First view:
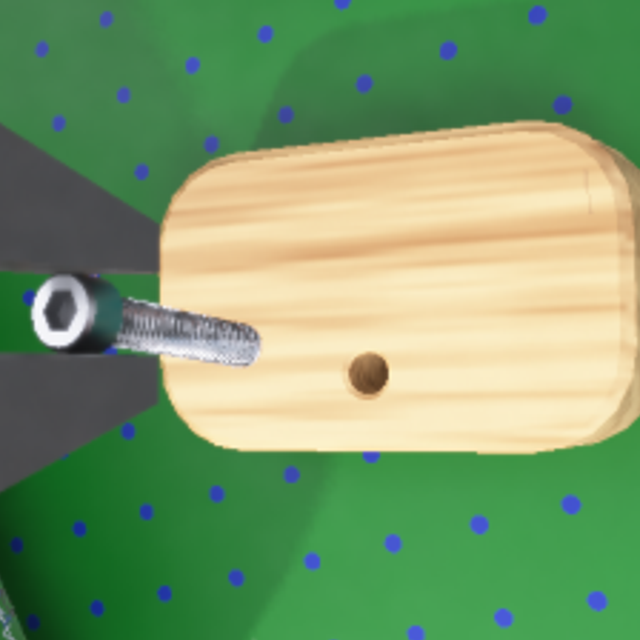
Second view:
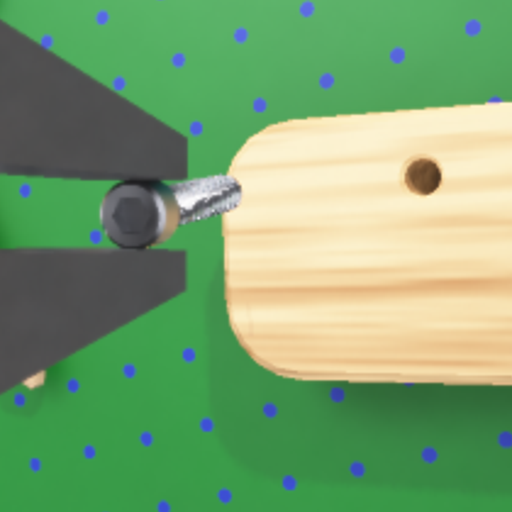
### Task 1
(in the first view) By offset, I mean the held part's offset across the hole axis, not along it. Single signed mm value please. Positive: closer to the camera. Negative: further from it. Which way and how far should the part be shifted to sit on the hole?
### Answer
-7

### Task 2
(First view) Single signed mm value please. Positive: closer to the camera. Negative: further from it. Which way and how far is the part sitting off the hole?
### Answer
7

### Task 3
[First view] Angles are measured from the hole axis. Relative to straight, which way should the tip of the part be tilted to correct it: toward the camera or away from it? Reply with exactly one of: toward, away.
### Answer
away

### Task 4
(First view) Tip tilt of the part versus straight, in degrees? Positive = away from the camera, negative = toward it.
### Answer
-6°

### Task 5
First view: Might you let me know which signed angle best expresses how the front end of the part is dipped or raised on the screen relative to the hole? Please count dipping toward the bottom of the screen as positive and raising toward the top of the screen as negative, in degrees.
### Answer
+5°

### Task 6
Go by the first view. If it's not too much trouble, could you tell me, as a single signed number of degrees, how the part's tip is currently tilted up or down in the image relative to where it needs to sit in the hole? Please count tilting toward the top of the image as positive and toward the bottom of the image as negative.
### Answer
-5°

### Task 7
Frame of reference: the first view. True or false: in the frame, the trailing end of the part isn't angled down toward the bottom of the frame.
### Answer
True

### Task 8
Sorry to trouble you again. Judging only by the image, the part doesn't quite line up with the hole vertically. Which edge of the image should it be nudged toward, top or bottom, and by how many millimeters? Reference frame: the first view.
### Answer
Bottom, 2 mm

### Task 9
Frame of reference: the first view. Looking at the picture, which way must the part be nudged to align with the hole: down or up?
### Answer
Down
